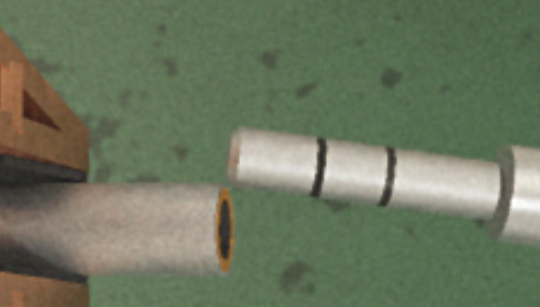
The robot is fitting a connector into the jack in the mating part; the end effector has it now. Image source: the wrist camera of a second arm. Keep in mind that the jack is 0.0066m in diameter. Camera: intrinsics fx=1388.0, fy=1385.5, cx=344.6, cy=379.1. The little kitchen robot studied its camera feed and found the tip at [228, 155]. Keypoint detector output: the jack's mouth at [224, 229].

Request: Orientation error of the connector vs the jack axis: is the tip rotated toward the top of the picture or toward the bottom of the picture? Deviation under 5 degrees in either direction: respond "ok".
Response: Up
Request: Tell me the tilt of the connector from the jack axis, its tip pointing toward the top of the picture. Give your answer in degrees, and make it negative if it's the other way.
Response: +7.3
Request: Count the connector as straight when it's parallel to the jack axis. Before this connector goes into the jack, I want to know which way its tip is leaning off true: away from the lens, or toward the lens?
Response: Toward the lens
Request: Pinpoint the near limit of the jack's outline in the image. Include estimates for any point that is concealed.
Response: [218, 230]
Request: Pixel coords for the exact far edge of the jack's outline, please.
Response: [230, 229]
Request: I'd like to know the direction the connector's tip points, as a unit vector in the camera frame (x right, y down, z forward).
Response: [-0.98, -0.11, -0.19]
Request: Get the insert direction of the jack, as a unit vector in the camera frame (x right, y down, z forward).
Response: [-0.99, -0.02, 0.12]
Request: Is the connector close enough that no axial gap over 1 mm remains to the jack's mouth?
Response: Yes
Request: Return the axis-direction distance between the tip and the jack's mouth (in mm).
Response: 0.8 mm
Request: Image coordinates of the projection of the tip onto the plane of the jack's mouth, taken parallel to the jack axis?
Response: [220, 155]
